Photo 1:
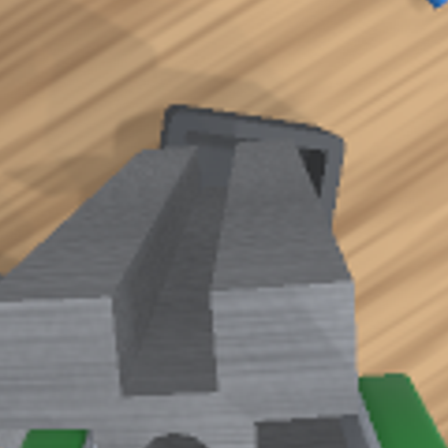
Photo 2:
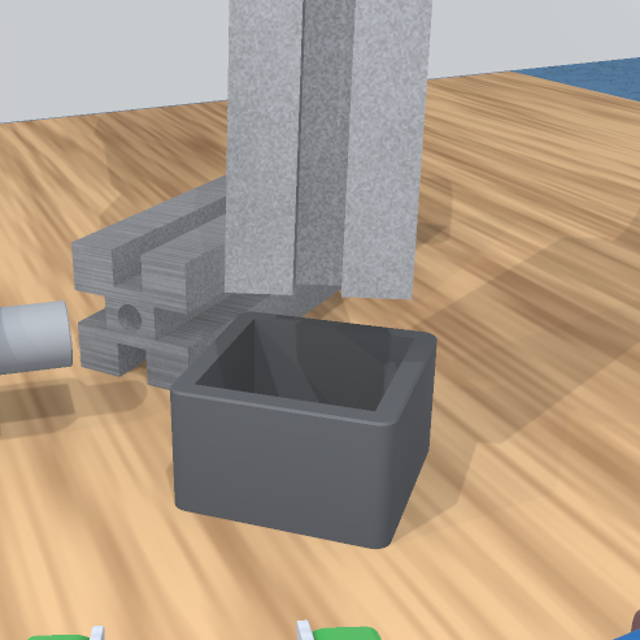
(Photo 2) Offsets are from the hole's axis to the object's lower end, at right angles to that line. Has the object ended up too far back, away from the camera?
Yes
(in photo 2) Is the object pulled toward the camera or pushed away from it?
pushed
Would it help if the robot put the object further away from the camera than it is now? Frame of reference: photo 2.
No
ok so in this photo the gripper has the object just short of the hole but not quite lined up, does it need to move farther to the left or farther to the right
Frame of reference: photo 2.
farther to the left
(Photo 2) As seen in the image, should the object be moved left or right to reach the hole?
Left
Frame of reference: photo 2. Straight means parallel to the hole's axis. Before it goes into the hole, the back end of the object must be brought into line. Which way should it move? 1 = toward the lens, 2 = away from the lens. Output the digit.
1
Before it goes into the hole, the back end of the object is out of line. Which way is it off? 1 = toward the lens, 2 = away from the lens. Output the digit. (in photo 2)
2
